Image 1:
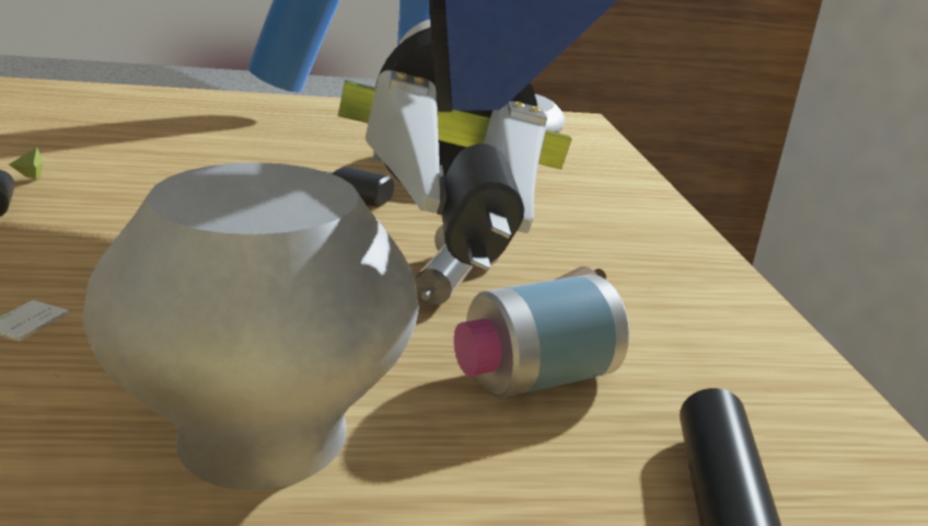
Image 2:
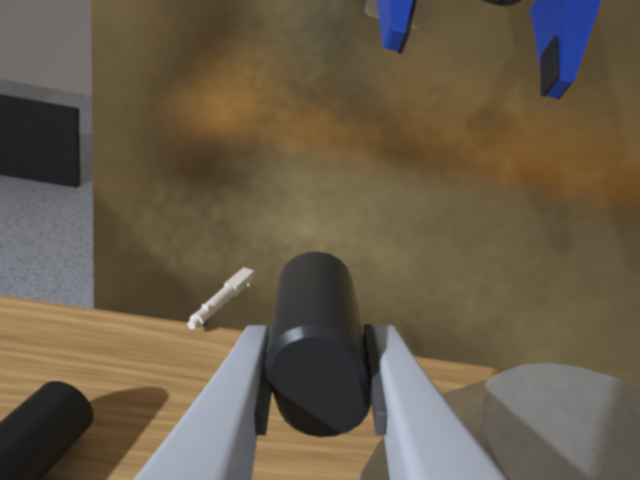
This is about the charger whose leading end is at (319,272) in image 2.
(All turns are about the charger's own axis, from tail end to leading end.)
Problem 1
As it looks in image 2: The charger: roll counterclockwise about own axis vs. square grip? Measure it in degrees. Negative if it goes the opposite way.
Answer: 13.8
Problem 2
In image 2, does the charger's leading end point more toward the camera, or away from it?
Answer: Away
